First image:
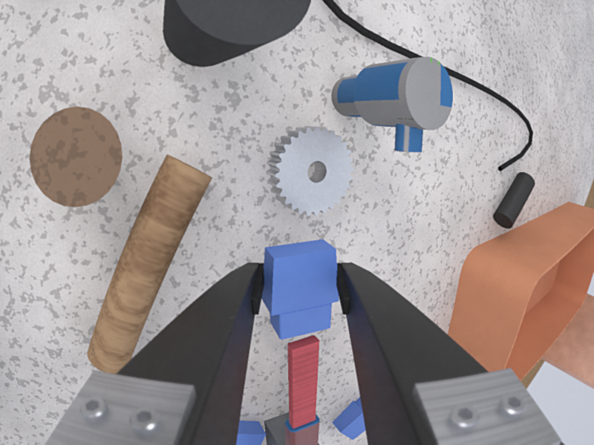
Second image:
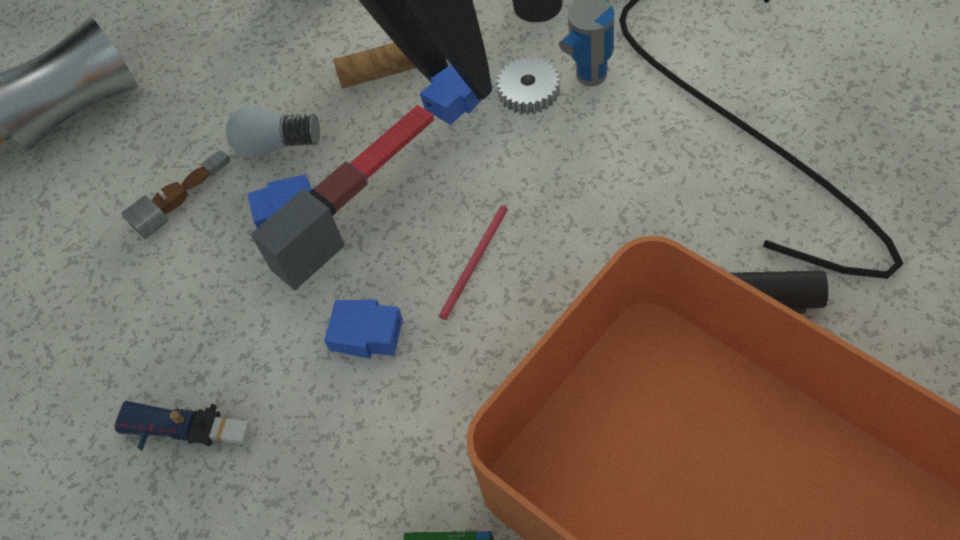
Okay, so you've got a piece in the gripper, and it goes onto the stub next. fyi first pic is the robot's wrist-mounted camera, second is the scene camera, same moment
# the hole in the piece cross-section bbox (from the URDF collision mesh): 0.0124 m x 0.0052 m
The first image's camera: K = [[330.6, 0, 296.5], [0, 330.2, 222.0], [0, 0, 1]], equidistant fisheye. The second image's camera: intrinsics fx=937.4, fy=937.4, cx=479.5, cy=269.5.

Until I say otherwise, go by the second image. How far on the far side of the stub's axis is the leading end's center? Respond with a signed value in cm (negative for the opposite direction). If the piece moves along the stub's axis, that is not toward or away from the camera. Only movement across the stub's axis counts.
+0.2
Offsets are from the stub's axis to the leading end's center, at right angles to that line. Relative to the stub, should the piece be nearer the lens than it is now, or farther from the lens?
Nearer
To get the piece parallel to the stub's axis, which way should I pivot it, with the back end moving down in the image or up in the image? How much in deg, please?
0.0°
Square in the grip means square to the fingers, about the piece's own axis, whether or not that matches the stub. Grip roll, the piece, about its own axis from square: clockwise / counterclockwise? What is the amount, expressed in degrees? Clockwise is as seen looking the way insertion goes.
Counterclockwise, 21.3°
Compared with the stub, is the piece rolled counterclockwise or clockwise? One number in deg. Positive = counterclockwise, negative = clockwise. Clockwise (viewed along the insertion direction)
-6.1
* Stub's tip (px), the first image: [303, 342]
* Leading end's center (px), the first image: [299, 325]
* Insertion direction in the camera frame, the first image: [0.00, 0.95, 0.30]
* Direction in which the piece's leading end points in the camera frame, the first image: [0.00, 0.95, 0.30]
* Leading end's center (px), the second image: [435, 109]
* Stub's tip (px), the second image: [425, 112]
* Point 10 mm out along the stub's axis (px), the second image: [439, 100]
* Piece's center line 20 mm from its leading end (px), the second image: [461, 85]
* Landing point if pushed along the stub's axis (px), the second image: [426, 116]
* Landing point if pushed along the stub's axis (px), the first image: [299, 337]
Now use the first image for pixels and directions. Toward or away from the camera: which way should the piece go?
Toward the camera
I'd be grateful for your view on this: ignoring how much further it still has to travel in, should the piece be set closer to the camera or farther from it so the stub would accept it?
closer
